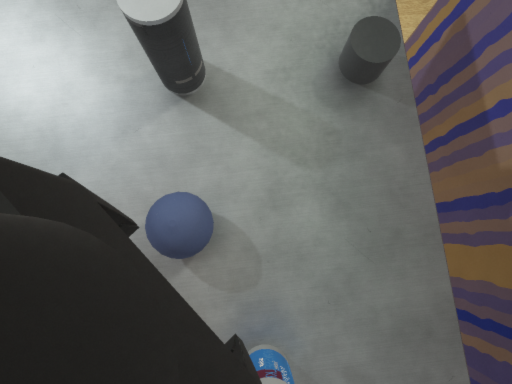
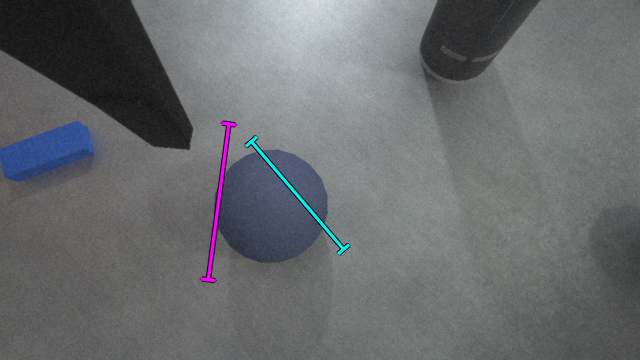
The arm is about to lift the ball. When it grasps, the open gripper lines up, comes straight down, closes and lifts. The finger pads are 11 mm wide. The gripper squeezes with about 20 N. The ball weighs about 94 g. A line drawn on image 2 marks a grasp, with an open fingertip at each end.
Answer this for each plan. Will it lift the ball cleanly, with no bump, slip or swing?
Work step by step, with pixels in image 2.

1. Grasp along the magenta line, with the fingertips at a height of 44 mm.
Open fingertips: (208, 279) and (228, 123)
Way in: clear.
The fingers overlap it by 12 mm from their tips.
They meet a corner or a slope.
That's too steep for friction to hold.
Answer: No.
